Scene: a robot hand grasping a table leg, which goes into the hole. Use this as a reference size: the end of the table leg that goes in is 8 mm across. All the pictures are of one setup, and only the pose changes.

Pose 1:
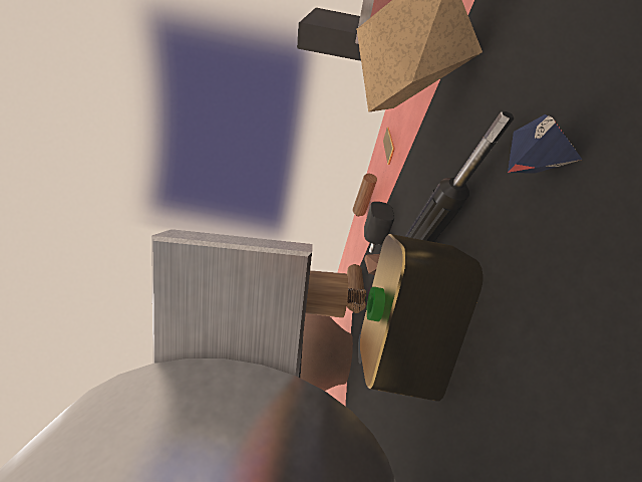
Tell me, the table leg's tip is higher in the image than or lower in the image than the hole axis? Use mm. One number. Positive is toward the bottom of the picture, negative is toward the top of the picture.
-2.2
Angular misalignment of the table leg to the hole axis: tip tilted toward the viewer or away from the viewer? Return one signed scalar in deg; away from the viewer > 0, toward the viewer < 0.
1.0
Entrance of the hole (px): (370, 303)

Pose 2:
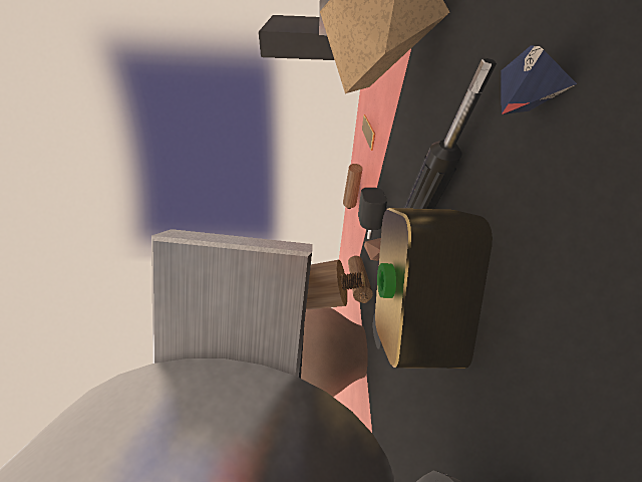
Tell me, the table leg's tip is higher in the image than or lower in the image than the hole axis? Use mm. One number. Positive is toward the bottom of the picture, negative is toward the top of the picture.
-0.3
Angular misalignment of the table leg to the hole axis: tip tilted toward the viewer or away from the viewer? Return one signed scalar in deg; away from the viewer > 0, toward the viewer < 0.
-16.8
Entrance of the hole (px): (381, 280)

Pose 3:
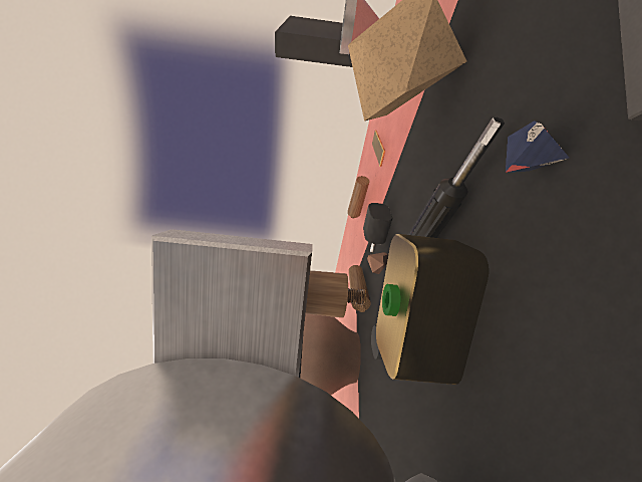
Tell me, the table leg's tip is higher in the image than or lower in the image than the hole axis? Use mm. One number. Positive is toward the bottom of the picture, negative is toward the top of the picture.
0.0
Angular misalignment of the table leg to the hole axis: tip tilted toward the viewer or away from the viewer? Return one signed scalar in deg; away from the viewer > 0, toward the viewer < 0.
0.0
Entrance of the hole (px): (386, 299)
